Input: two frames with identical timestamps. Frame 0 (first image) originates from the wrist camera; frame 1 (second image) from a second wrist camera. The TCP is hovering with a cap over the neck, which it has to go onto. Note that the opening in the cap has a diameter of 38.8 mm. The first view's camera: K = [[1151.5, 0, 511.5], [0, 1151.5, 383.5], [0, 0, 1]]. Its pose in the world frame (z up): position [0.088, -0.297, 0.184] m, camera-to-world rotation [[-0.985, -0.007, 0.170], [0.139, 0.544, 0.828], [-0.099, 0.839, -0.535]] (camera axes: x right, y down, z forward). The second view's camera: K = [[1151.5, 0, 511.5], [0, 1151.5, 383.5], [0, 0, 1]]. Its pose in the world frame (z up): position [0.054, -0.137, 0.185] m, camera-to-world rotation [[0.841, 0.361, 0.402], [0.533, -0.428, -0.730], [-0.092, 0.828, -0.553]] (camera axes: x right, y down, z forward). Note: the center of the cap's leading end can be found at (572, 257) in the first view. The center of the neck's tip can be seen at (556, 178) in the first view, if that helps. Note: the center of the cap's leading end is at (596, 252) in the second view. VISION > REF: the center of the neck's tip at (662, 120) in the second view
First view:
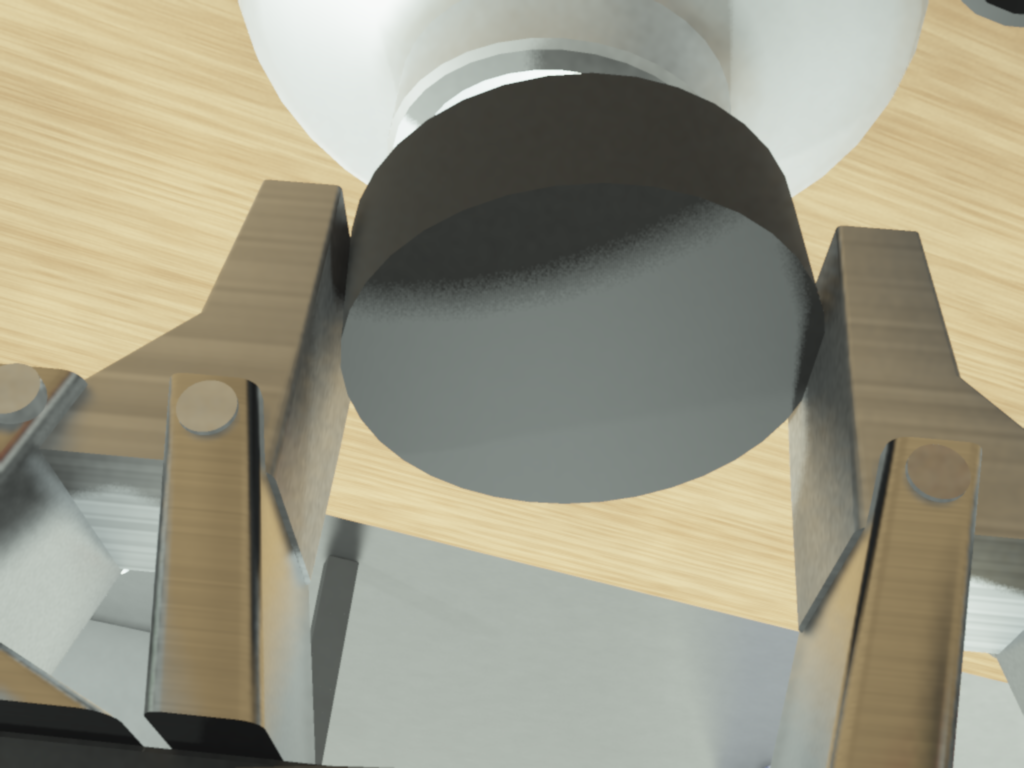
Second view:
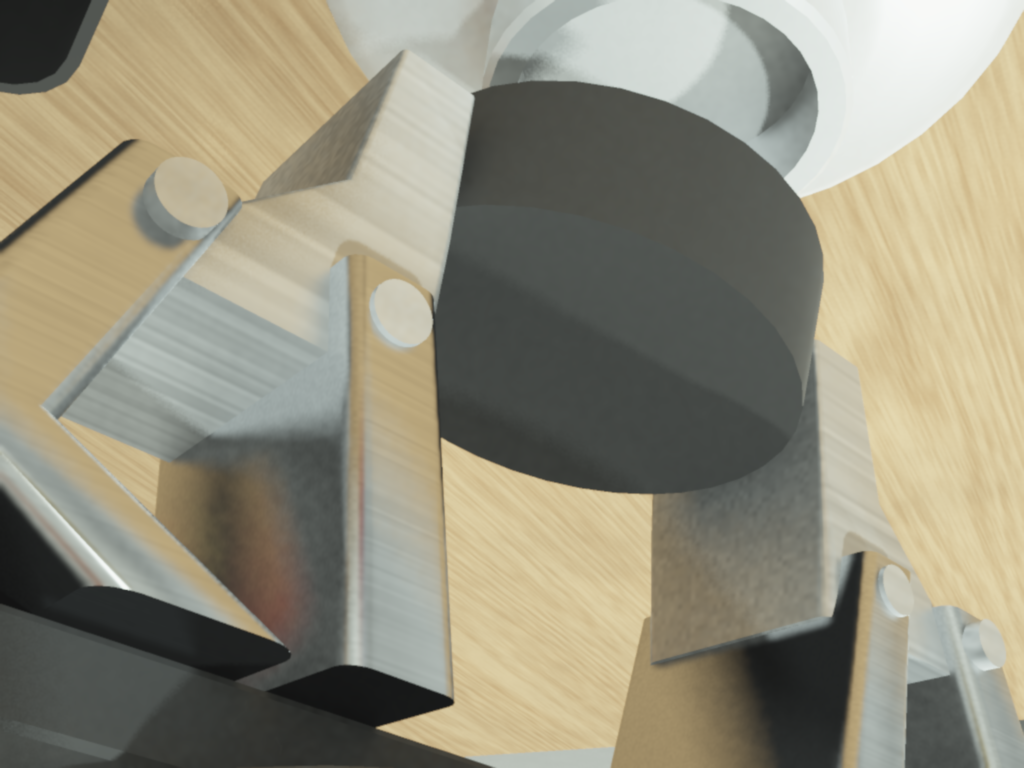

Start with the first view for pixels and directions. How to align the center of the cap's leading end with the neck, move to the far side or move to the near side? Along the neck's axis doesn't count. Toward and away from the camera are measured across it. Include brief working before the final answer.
The first view: leading end at (572, 257), neck at (556, 178)
The second view: leading end at (596, 252), neck at (662, 120)
Let g be the gap along the axis, d the offset away from the first view's camera, and s the offset to the right in the first view
s ≈ 2.4 mm
In the first view it looks 7.5 mm out along the axis: 0.74 g + 0.68 d - 0.01 s = 7.5
In the second view it looks 12.5 mm out along the axis: 0.68 g - 0.5 d - 0.53 s = 12.5
Solving: g = 15.8 mm, d = -6.1 mm
=> Far side
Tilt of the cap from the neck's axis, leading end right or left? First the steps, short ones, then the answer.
Leading end at (572, 257)
10 mm back along its center line: (578, 332)
If it were straight, that would be at (564, 341)
The difference has a component of 13.0 px right
At about 10.73 px/mm, that's 13.0 / 10.73 = 1.2 mm
Its rear end leans asin(1.2 / 10) = 7° that way, so its leading end points left
=> Left
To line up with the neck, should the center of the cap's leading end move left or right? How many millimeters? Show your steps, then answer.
Leading end at (572, 257), neck at (556, 178)
Gap along the axis ≈ 15.8 mm
Pushed straight on, it lands at (582, 141)
Its miss has a component of 22.6 px right
Scale that way ≈ 9.27 px/mm
Offset = 22.6 / 9.27 = 2.4 mm
=> 2.4 mm left
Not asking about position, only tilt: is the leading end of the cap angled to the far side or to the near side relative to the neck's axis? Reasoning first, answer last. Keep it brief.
Leading end at (572, 257)
10 mm back along its center line: (578, 332)
If it were straight, that would be at (564, 341)
The difference has a component of 8.2 px to the near side
At about 6.15 px/mm, that's 8.2 / 6.15 = 1.3 mm
Its rear end leans asin(1.3 / 10) = 7° that way, so its leading end points to the far side
=> Far side
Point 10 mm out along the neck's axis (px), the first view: (549, 248)
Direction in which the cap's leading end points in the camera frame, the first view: [-0.03, -0.77, 0.64]
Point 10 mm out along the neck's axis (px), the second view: (661, 192)
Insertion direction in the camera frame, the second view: [0.09, -0.83, 0.55]
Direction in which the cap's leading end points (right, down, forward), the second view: [0.27, -0.81, 0.52]
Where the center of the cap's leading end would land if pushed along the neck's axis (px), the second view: (604, 137)
